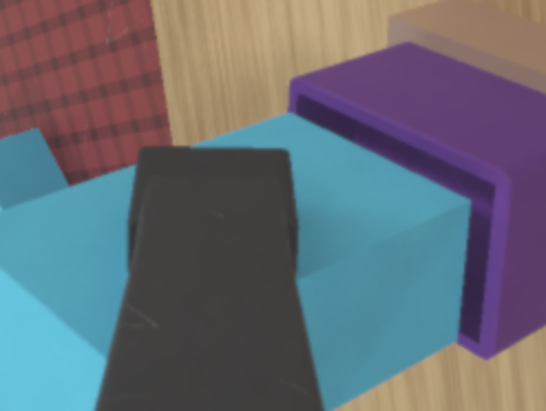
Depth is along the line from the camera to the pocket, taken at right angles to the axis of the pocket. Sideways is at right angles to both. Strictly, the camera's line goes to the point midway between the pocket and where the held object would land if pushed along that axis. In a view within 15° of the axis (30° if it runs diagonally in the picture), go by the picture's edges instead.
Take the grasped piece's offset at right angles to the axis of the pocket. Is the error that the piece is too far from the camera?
Yes
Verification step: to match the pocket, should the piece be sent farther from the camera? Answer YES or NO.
NO
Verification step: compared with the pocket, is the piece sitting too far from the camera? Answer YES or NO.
YES
